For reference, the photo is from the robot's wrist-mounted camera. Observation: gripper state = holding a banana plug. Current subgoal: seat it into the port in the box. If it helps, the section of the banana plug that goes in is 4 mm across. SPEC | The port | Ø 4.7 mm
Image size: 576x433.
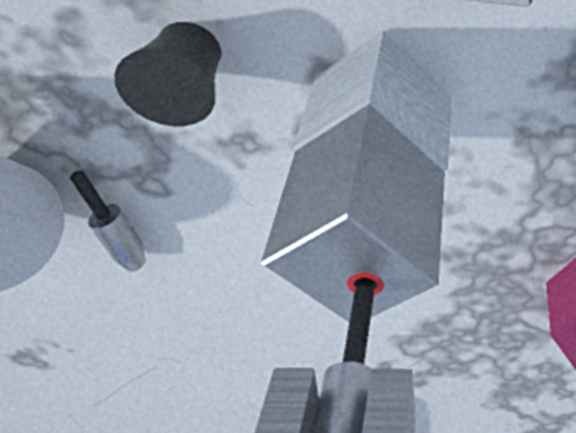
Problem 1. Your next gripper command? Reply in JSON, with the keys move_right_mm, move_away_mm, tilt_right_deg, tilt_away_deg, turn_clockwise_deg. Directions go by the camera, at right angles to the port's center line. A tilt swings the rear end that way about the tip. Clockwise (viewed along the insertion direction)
{"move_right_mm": 0.0, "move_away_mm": 0.1, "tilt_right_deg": 0, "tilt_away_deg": 0, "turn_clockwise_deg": 0}
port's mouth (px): (365, 284)
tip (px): (364, 289)
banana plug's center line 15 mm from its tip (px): (353, 360)
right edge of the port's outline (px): (377, 285)
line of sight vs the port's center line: 54.2°
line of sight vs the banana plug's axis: 54.6°
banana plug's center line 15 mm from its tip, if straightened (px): (353, 360)
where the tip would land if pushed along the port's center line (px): (365, 284)
